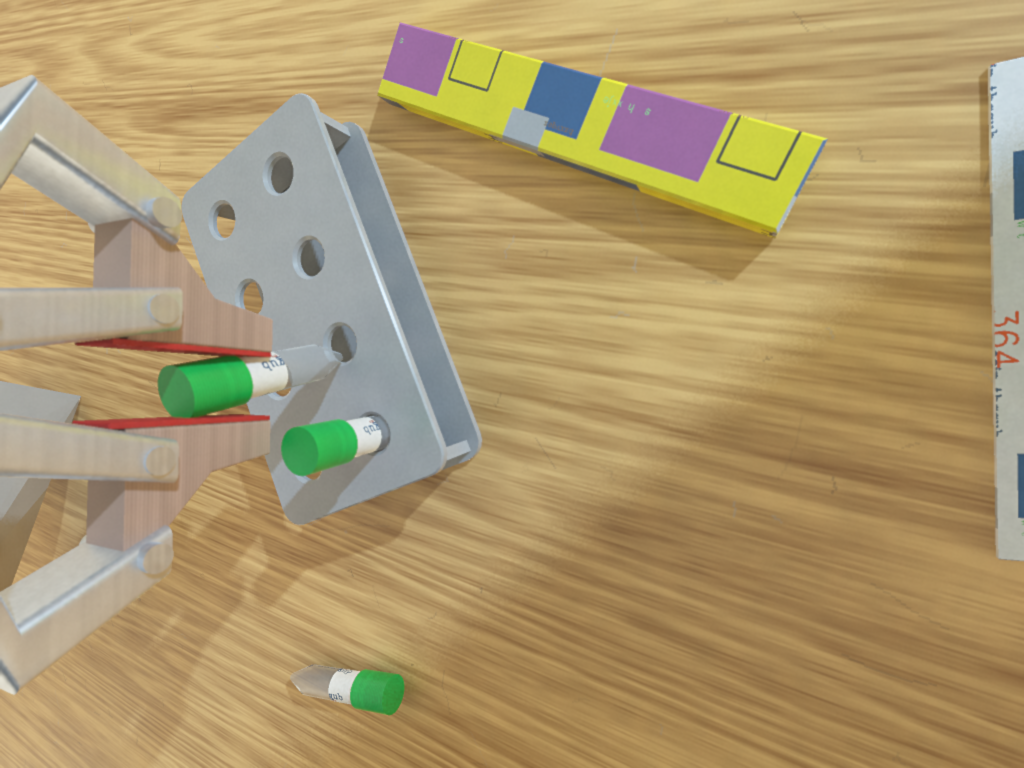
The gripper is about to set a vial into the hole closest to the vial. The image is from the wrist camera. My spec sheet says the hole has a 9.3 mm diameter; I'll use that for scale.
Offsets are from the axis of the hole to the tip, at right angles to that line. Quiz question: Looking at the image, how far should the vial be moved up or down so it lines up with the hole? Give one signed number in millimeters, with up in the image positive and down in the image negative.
+3.2 mm
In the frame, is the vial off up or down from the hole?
down
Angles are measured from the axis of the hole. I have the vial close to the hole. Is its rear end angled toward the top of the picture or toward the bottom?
Bottom
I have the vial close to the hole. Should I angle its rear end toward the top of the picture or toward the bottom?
Top
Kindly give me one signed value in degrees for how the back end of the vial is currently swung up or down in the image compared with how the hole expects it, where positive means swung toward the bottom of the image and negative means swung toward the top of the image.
+8.1°
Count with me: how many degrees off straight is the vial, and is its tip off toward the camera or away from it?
1.6 degrees, toward the camera.
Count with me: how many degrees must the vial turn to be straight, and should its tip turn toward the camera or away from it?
1.6 degrees, away from the camera.
